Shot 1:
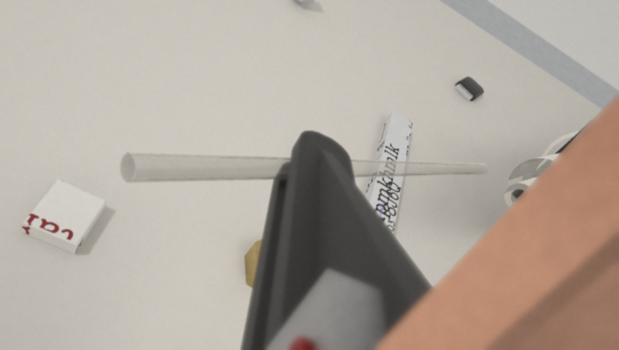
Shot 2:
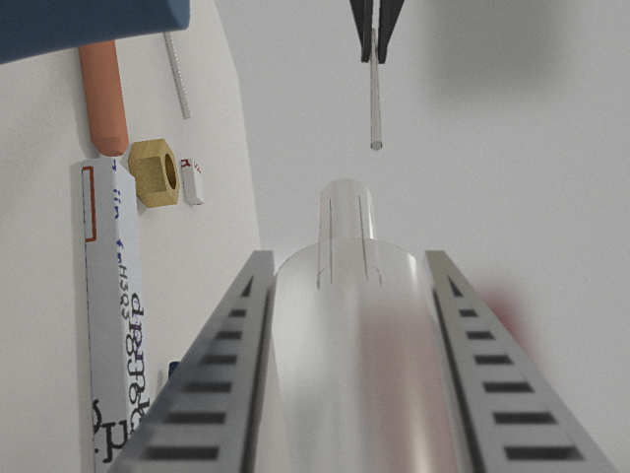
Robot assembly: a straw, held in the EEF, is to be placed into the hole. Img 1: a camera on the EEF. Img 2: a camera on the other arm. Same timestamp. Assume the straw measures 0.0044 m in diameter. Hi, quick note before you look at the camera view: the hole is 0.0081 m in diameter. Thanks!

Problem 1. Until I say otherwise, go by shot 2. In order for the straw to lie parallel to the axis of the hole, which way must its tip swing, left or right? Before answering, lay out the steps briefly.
Tip at (376, 145)
50 mm back along its center line: (374, 94)
If it were straight, that would be at (367, 89)
The difference has a component of 7.0 px right
At about 2.27 px/mm, that's 7.0 / 2.27 = 3.1 mm
Its back end leans asin(3.1 / 50) = 4° that way, so its tip points left
Final answer: right

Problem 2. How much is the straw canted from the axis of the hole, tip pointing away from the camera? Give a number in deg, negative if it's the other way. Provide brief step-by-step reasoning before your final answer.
Tip at (376, 145)
50 mm back along its center line: (374, 94)
If it were straight, that would be at (367, 89)
The difference has a component of 5.6 px away from the camera
At about 2.16 px/mm, that's 5.6 / 2.16 = 2.6 mm
Its back end leans asin(2.6 / 50) = 3° that way, so its tip points toward the camera
Final answer: -3

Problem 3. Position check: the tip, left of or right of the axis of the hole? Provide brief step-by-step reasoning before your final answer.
Tip at (376, 145), hole at (345, 200)
Gap along the axis ≈ 51.0 mm
Pushed straight in, it lands at (390, 234)
Its miss has a component of 41.5 px right
Scale that way ≈ 3.65 px/mm
Offset = 41.5 / 3.65 = 11.4 mm
Final answer: right

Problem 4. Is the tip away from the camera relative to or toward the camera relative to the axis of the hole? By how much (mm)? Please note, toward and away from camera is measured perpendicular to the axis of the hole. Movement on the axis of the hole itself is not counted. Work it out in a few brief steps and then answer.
Shot 2: tip at (376, 145), hole at (345, 200)
Shot 1: tip at (483, 169), hole at (519, 197)
Let g be the gap along the axis, d the offset away from shot 2's camera, and s the offset to the right in shot 2
s ≈ 11.4 mm
In shot 2 it looks 19.3 mm out along the axis: 0.58 g - 0.81 d + 0.06 s = 19.3
In shot 1 it looks -15.5 mm across the axis (down is positive): -0.98 d - 0.19 s = -15.5
Solving: g = 51.1 mm, d = 13.6 mm
Final answer: away, 13.6 mm
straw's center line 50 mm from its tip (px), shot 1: (428, 168)
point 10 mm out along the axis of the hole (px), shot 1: (513, 200)
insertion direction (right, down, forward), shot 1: [0.64, -0.09, 0.77]
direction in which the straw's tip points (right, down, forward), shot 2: [-0.07, 0.62, -0.79]
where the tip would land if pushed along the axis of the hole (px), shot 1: (521, 160)
